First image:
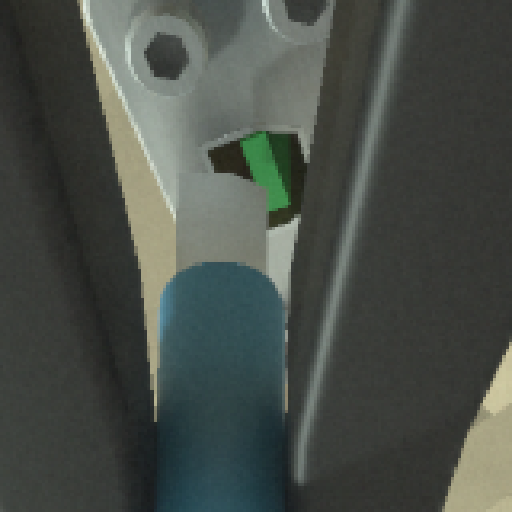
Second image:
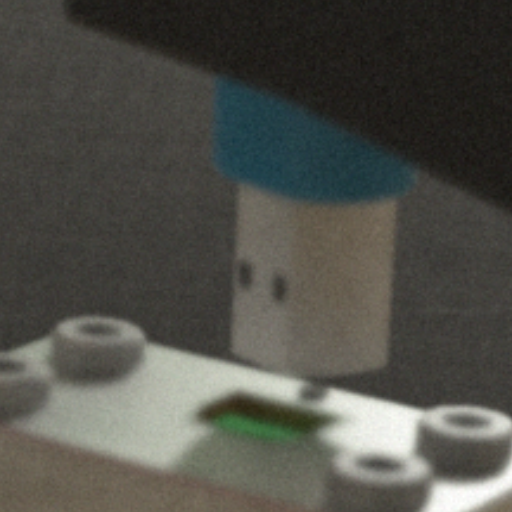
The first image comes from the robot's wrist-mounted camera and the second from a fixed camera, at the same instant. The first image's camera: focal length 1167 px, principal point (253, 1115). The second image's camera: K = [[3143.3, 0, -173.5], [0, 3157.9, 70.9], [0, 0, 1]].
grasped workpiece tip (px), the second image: (302, 359)
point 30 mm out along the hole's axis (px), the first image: (263, 479)
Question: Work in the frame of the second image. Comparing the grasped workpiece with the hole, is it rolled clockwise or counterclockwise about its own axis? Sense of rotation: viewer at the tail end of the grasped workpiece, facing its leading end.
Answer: clockwise
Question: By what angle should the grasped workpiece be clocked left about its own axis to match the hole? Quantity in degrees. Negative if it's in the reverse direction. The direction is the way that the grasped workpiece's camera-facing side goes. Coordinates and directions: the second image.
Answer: -20
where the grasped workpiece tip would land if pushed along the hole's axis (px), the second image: (299, 407)
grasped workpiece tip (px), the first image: (223, 218)
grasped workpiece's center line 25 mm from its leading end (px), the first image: (221, 466)
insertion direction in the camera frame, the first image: [0.01, -0.97, 0.23]
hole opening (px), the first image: (265, 181)
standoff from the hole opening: 3 mm
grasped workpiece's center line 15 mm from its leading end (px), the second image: (314, 134)
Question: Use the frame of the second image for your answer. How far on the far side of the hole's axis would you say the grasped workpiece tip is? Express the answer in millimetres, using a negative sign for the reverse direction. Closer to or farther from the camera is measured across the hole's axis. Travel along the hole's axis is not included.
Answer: +3
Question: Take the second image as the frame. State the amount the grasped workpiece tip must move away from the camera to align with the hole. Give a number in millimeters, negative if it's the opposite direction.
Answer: -3
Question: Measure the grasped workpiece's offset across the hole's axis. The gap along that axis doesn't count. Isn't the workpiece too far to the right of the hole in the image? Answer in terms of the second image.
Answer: Yes
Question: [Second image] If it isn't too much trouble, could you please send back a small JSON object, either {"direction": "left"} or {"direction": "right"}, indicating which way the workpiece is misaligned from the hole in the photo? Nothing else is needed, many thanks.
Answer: {"direction": "right"}
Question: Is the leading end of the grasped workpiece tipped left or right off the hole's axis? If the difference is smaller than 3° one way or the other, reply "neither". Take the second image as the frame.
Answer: neither
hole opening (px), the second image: (261, 418)
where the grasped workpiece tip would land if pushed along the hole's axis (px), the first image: (223, 187)
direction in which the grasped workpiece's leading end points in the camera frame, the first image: [0.00, -0.97, 0.23]
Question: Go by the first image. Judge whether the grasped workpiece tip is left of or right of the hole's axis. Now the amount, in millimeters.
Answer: left, 4 mm
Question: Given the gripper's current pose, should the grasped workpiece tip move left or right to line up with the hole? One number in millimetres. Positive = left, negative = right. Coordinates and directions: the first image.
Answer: -4
